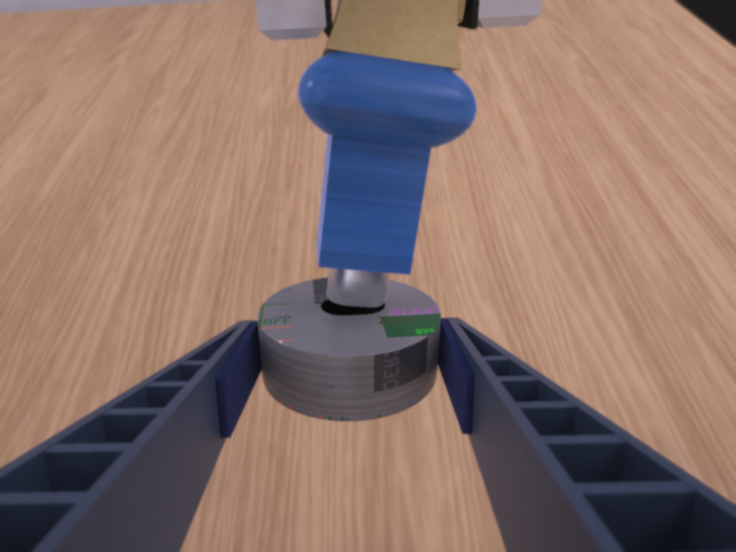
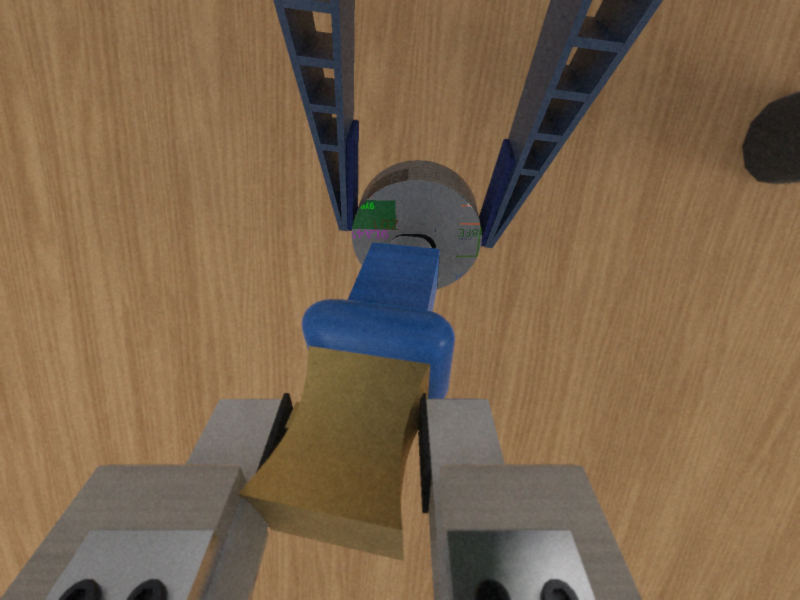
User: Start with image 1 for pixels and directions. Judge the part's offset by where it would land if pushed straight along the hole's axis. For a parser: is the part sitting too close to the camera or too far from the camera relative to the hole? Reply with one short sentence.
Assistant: It is too close to the camera.

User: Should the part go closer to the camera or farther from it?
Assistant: Farther

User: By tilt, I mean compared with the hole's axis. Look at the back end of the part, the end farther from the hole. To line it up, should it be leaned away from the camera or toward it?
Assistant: Toward it

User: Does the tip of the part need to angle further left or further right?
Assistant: Further right

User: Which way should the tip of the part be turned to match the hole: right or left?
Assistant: Right

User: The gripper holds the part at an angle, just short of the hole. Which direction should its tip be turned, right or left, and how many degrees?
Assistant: Right, 7.1 degrees

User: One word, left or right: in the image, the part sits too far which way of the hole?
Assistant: right
